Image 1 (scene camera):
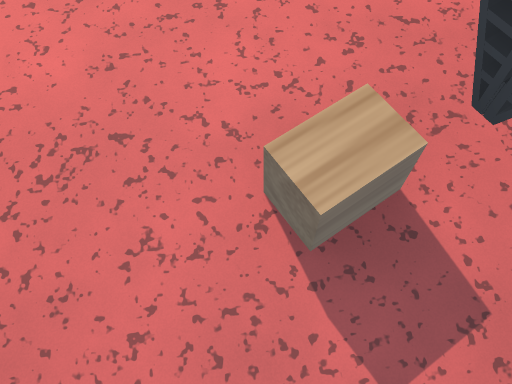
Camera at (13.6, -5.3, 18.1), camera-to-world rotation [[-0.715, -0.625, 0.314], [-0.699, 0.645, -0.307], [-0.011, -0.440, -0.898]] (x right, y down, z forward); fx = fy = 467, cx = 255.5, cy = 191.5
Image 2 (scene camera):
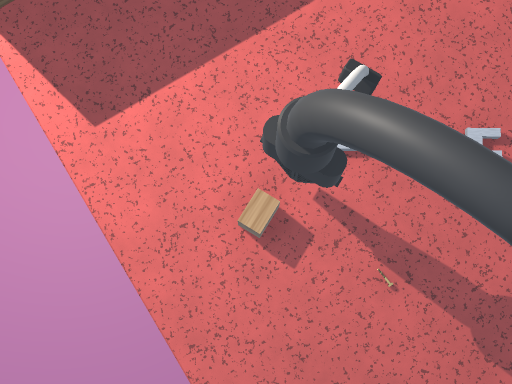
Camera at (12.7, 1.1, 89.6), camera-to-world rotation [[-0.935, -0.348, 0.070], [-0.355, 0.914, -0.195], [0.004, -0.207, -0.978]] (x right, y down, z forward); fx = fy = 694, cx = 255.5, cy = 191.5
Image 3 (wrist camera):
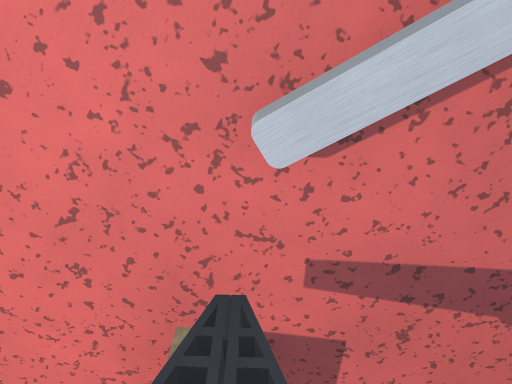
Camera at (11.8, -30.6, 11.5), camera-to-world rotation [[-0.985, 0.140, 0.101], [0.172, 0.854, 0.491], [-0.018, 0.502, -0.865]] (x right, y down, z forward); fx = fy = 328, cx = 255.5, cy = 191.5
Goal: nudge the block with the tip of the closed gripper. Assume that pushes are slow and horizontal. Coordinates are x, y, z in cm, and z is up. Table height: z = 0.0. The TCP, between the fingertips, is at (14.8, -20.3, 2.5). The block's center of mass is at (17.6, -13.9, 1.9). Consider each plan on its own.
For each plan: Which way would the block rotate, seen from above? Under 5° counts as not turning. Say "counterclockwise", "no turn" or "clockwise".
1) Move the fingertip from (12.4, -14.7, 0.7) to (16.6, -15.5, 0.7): counterclockwise
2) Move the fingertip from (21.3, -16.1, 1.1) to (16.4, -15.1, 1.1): clockwise
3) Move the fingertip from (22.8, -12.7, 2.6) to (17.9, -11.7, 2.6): counterclockwise
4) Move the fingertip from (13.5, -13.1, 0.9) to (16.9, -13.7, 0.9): no turn
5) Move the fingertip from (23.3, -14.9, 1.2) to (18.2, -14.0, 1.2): no turn
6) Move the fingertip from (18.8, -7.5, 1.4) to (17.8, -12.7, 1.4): no turn
